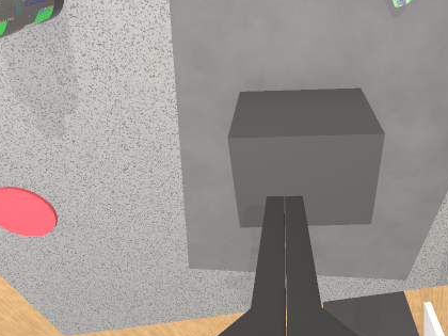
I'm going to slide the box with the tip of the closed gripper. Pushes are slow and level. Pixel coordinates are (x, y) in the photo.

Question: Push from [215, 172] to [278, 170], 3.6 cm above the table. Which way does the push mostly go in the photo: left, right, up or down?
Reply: right

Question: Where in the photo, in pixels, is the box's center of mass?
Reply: [302, 155]

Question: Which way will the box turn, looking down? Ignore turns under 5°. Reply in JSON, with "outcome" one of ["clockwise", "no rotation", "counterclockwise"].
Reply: {"outcome": "counterclockwise"}
